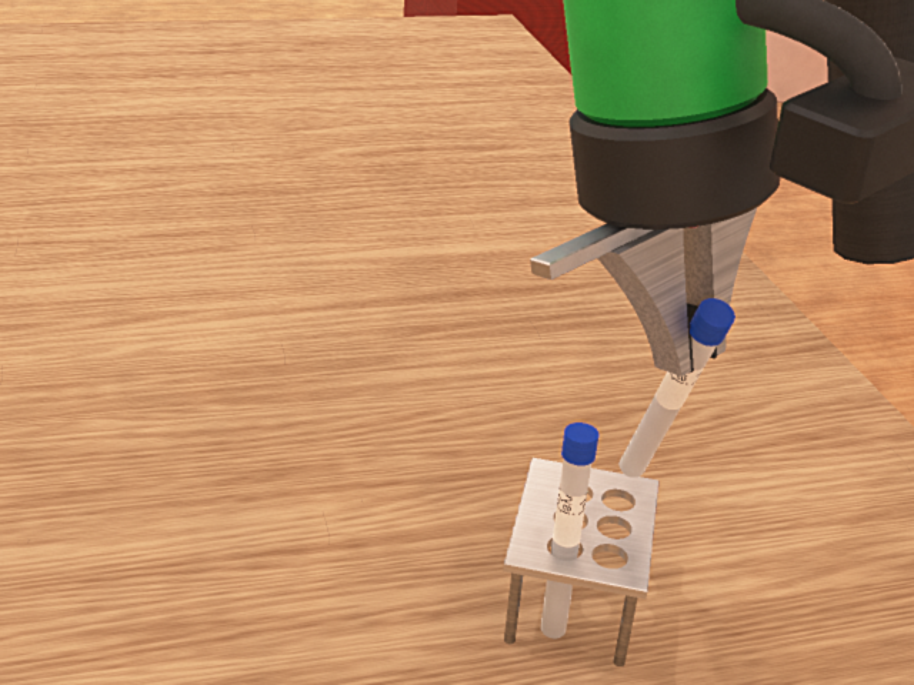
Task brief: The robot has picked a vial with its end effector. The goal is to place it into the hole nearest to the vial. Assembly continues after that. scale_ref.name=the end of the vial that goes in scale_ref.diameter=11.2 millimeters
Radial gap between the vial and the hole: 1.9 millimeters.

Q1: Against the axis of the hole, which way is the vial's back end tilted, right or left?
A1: right
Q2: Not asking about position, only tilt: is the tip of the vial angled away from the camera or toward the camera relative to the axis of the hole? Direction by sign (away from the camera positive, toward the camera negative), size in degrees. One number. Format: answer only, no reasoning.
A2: 18
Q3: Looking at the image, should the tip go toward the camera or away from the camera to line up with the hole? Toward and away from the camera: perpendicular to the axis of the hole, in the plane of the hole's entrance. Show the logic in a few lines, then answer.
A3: Tip at (631, 467), hole at (618, 500)
Gap along the axis ≈ 20.8 mm
Pushed straight in, it lands at (624, 505)
Its miss has a component of 3.7 px toward the camera
Scale that way ≈ 1.43 px/mm
Offset = 3.7 / 1.43 = 2.6 mm
So: away
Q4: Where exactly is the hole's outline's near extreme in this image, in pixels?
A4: (616, 510)
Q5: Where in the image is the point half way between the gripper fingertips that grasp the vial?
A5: (690, 361)
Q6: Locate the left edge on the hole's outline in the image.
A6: (601, 496)
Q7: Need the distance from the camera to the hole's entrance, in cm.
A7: 52.6 cm
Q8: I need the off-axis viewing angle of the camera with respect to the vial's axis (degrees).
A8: 36°
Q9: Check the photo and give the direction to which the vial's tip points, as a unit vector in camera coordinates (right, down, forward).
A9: [-0.17, 0.61, 0.78]
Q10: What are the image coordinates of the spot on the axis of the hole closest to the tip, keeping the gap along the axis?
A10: (624, 462)
